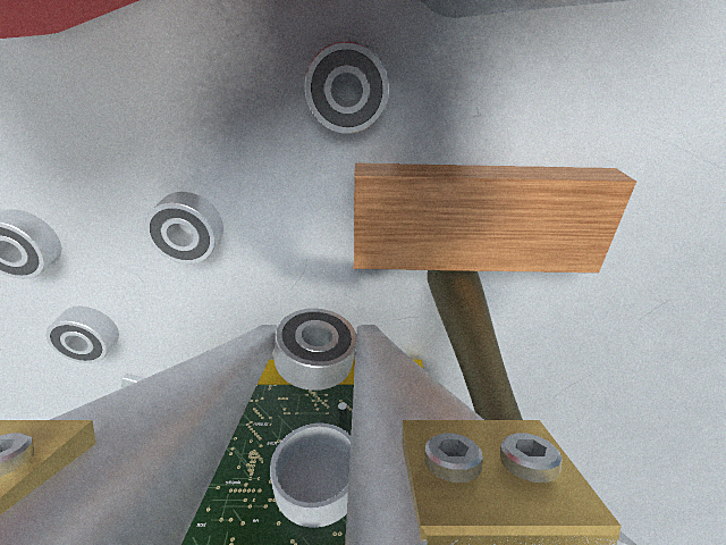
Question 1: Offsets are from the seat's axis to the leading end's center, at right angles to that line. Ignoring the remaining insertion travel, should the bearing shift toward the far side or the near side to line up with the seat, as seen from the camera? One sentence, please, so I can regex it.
It should shift toward the near side.
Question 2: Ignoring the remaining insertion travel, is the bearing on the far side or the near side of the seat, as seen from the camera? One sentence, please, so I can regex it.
It is on the far side.
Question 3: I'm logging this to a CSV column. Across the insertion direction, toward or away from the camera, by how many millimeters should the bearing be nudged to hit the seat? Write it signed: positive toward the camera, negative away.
15
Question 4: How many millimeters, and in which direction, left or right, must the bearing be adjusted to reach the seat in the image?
3 mm, left
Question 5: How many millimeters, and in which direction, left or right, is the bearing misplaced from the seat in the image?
3 mm, right
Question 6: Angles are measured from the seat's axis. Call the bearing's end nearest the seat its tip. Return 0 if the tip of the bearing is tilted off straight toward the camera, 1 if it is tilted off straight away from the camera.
1
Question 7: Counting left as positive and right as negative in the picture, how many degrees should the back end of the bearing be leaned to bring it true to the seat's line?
9.0°
